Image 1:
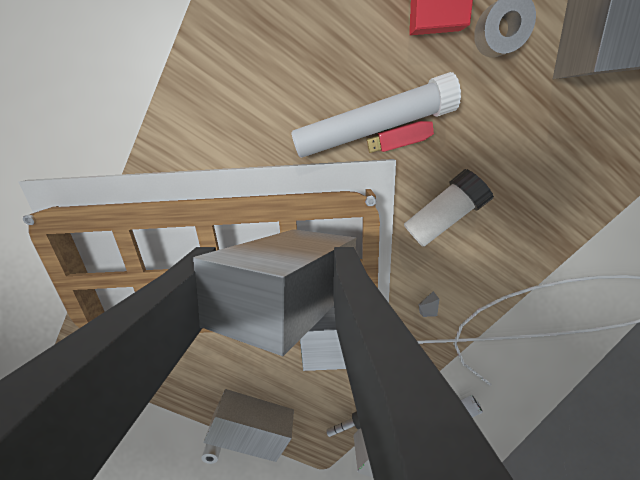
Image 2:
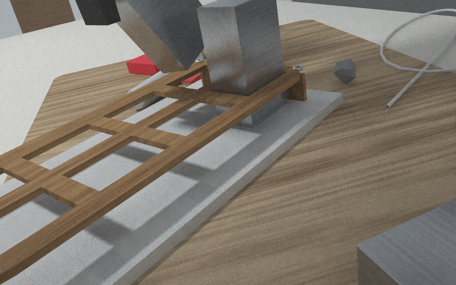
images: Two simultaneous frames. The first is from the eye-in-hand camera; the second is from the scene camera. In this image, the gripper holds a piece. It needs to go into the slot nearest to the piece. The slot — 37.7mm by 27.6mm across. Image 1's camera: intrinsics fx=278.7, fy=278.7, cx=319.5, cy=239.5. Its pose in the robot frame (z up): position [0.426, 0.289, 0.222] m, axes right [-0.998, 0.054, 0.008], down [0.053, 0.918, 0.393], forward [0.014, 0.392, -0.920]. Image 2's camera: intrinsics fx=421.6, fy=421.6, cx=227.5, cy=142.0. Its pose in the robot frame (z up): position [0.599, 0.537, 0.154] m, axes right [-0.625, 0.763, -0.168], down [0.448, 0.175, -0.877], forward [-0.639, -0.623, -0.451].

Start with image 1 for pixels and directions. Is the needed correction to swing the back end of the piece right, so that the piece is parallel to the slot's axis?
Yes
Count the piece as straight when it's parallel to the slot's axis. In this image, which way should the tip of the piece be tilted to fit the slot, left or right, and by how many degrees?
Left, 25 degrees
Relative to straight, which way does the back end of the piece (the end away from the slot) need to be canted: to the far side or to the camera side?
Far side
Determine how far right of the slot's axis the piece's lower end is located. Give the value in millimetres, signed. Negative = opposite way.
-5.0
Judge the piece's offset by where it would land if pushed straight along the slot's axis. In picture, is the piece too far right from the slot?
No
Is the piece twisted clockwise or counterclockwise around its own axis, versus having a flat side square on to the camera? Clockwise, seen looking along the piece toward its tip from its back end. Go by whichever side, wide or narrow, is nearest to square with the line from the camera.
Clockwise
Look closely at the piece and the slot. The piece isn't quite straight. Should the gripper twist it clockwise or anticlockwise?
anticlockwise
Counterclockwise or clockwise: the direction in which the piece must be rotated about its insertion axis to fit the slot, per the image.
counterclockwise
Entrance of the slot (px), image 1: (330, 241)
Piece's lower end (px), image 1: (322, 256)
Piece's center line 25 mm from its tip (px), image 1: (298, 269)
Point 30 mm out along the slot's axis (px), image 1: (333, 266)
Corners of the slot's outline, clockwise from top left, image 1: (295, 220), (363, 217), (363, 261), (299, 264)
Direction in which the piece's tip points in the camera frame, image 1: [0.43, -0.18, 0.89]
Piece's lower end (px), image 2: (191, 51)
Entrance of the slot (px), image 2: (201, 76)
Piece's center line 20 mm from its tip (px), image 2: (169, 25)
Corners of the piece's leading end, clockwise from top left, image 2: (194, 33), (219, 27), (187, 70), (163, 73)
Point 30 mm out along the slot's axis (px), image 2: (191, 28)
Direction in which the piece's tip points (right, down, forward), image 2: [0.57, 0.62, 0.54]
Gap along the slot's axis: 17.7 mm
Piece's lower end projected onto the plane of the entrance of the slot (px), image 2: (197, 79)
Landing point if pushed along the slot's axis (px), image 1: (321, 243)
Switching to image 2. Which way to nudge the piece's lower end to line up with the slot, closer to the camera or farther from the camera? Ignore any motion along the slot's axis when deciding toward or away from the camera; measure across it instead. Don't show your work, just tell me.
Farther
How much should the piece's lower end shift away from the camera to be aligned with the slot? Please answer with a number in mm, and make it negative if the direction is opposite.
+3.9
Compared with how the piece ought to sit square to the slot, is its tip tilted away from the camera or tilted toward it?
Away from the camera
